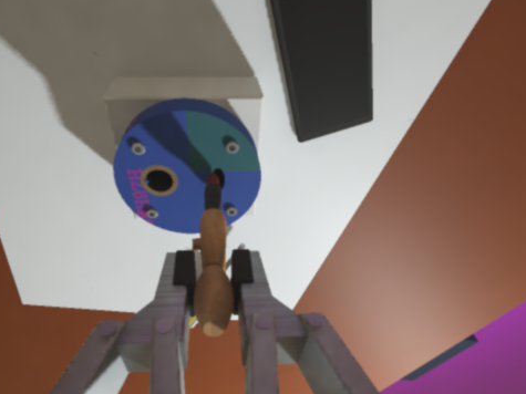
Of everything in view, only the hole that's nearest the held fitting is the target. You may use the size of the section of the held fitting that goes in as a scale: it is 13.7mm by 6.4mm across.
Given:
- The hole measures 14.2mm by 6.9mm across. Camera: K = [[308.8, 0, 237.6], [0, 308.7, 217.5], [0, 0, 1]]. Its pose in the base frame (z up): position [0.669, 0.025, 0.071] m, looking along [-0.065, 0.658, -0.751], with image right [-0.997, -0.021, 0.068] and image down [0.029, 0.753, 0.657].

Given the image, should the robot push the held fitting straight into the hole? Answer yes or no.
No. Shift the held fitting 2.7 mm to the right and 0.6 mm nearer to the camera. Then guide it straight in.
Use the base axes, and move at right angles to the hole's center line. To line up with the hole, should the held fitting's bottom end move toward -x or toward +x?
-x
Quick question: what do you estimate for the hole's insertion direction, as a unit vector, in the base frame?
[0.00, 0.00, -1.00]
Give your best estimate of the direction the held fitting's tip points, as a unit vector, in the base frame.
[0.00, 0.00, -1.00]
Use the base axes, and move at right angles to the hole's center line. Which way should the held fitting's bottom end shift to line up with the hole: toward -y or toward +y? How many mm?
0.6 mm -y
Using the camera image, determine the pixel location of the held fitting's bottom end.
(213, 184)
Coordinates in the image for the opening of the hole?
(218, 179)
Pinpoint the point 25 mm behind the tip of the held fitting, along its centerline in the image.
(213, 215)
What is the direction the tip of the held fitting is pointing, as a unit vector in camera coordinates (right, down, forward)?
[-0.07, -0.65, 0.75]
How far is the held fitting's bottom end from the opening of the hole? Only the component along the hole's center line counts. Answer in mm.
2.8 mm
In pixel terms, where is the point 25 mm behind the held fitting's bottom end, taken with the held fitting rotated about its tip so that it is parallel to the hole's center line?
(213, 216)
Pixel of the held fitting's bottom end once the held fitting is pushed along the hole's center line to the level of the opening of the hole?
(212, 180)
